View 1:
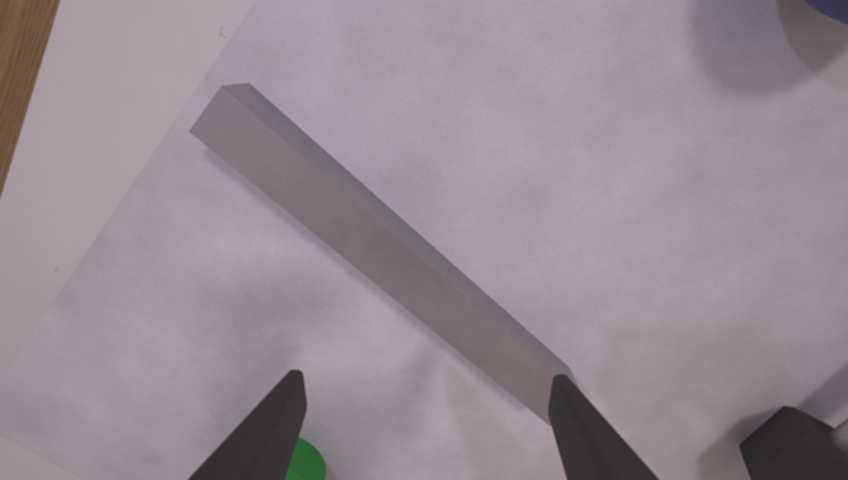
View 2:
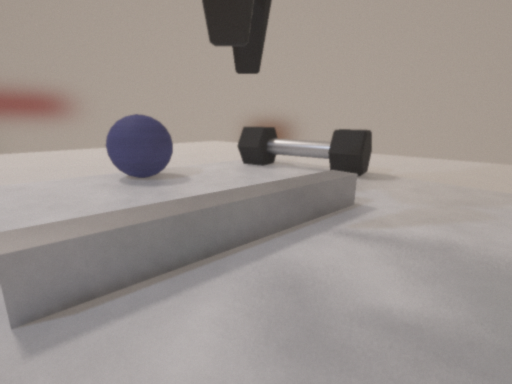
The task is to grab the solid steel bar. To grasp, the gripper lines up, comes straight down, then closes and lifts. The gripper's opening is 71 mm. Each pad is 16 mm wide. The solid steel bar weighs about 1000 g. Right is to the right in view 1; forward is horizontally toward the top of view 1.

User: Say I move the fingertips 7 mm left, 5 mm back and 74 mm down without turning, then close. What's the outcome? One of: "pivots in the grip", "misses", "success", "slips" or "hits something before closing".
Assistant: slips

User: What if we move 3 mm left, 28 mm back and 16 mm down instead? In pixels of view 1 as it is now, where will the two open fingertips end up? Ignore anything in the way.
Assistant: [319, 418] and [521, 422]

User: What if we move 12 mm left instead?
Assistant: [266, 388] and [510, 393]

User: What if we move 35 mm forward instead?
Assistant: [290, 283] and [566, 287]

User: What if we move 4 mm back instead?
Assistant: [306, 399] and [548, 403]

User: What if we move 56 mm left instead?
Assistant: [114, 387] and [355, 391]

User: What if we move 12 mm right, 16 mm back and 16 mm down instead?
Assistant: [358, 394] and [567, 398]
